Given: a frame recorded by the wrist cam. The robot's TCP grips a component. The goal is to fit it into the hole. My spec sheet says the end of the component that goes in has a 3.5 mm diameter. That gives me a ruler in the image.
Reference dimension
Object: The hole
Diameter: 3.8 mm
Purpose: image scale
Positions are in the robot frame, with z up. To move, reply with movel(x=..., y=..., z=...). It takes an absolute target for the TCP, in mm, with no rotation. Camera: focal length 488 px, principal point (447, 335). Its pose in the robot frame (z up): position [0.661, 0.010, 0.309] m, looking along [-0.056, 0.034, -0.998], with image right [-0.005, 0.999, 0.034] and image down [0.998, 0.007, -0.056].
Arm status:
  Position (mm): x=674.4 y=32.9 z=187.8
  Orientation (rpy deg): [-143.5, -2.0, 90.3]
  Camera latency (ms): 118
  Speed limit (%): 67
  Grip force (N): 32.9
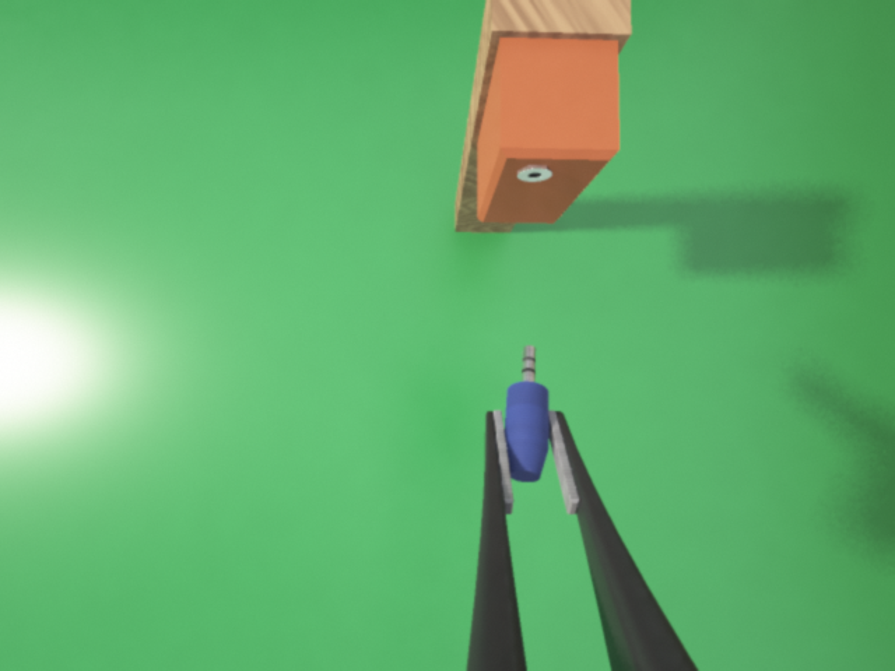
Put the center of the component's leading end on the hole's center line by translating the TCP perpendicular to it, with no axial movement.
movel(x=674.4, y=34.7, z=186.9)
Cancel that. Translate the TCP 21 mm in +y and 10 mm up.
movel(x=674.4, y=53.9, z=197.8)
